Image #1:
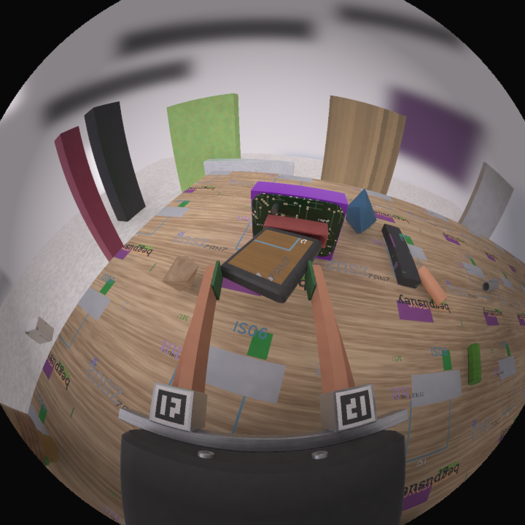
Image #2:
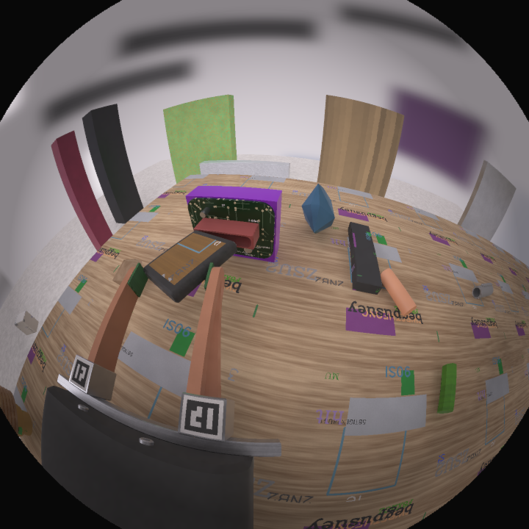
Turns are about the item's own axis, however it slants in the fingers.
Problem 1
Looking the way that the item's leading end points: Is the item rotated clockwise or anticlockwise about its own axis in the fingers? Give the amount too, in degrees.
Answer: anticlockwise, 8 degrees
